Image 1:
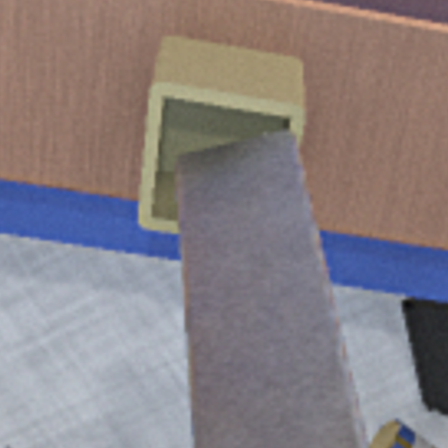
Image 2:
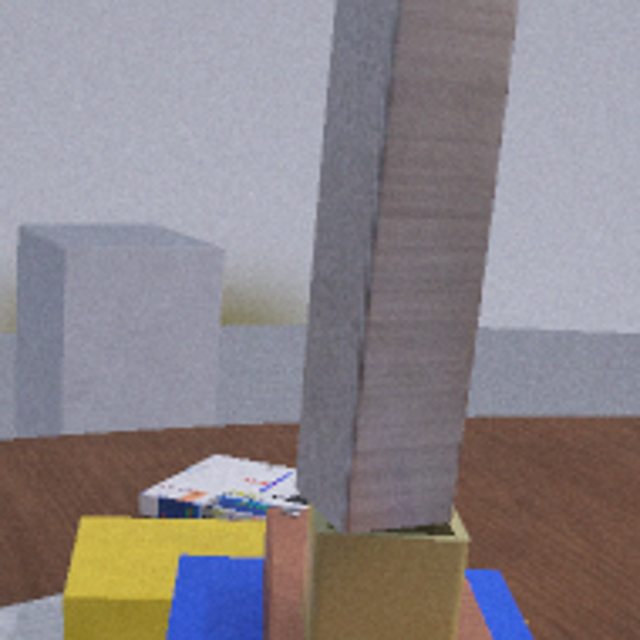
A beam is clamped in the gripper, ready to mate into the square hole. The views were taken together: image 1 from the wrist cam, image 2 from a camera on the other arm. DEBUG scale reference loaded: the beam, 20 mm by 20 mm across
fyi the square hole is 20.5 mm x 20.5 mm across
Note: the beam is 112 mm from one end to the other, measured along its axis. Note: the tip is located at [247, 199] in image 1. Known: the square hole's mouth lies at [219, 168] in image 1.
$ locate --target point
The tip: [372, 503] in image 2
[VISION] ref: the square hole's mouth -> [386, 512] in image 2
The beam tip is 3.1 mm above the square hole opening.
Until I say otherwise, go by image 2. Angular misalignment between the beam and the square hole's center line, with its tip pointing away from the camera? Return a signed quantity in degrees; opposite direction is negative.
5

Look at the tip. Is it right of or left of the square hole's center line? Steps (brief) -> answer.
Tip at [372, 503], square hole at [386, 512]
Gap along the axis ≈ 3.1 mm
Pushed straight in, it lands at [370, 521]
Its miss has a component of 14.8 px left
Scale that way ≈ 6.02 px/mm
Offset = 14.8 / 6.02 = 2.5 mm
Answer: Left

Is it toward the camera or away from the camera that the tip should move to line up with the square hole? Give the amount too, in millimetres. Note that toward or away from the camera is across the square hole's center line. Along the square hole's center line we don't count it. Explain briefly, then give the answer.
Image 2: tip at [372, 503], square hole at [386, 512]
Image 1: tip at [247, 199], square hole at [219, 168]
Let g be the gap along the axis, d the offset away from image 2's camera, and s the offset to the right in image 2
s ≈ -2.5 mm
In image 2 it looks 1.2 mm out along the axis: 0.95 g + 0.31 d = 1.2
In image 1 it looks 5.0 mm across the axis (right is positive): -0.98 d + 0.17 s = 5.0
Solving: g = 3.1 mm, d = -5.5 mm
Answer: 5.5 mm away

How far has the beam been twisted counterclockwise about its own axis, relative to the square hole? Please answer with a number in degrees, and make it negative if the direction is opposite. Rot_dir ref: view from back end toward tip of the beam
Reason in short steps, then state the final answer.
Across its tip, its midline runs from [316, 509] to [425, 497]
Matched to the square hole, that would run from [311, 500] to [432, 506]
So it's rolled about 21° counterclockwise
Answer: 21
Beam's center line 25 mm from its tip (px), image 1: [258, 272]
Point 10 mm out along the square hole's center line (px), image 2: [392, 455]
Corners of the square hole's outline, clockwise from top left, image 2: [322, 490], [437, 496], [455, 536], [329, 529]
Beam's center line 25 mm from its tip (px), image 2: [387, 356]
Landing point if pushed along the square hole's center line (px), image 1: [247, 192]
